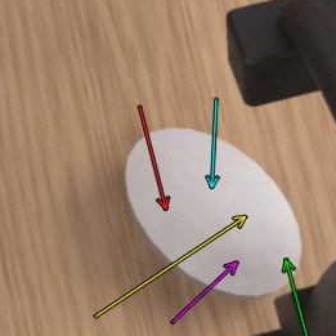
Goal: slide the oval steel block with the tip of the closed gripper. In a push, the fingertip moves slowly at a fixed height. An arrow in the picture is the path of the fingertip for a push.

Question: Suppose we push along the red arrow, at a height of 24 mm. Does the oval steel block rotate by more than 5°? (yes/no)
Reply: yes
